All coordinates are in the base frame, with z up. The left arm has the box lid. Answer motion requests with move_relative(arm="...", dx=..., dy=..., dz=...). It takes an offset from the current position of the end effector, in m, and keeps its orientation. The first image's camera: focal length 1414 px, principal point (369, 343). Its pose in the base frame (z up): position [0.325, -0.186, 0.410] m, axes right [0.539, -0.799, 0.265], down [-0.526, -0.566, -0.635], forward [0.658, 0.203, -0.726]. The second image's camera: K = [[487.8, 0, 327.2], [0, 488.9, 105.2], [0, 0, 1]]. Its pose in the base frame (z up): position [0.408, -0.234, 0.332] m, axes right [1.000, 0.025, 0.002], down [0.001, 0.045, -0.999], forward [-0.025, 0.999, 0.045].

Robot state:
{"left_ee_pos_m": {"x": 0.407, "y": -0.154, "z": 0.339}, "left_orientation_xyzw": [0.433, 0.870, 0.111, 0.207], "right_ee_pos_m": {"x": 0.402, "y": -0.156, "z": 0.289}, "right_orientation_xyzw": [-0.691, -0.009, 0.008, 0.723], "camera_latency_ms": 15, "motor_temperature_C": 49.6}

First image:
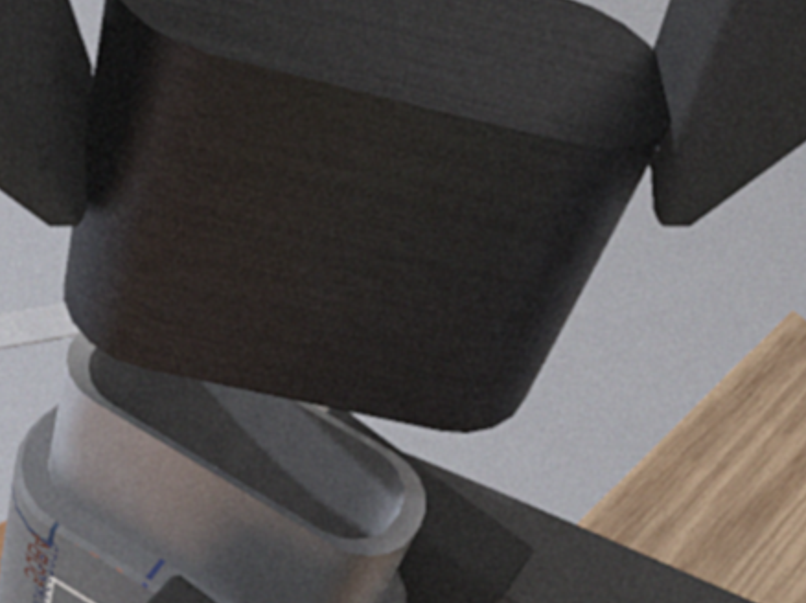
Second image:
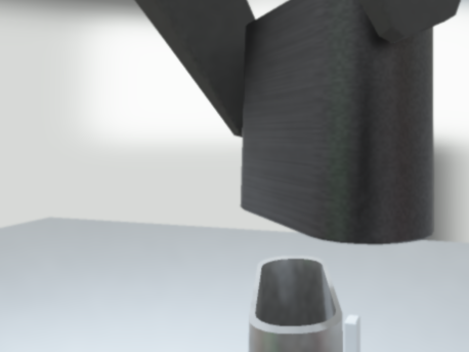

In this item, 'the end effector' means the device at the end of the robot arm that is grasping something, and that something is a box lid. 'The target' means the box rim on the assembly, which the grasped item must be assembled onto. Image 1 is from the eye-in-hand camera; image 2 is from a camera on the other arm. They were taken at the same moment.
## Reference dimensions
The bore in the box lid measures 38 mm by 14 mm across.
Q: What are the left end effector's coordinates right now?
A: {"x": 0.407, "y": -0.154, "z": 0.339}
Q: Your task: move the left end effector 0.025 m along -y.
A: move_relative(arm="left", dx=0.000, dy=-0.025, dz=0.000)
